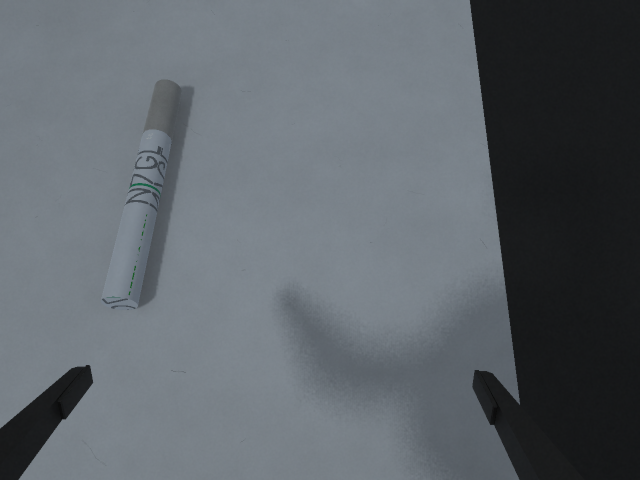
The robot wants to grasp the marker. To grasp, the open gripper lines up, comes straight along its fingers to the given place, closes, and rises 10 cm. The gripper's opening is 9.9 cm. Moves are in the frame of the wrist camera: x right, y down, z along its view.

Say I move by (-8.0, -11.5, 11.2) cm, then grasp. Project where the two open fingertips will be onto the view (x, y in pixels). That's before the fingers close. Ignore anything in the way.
(41, 81) and (238, 82)

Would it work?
No
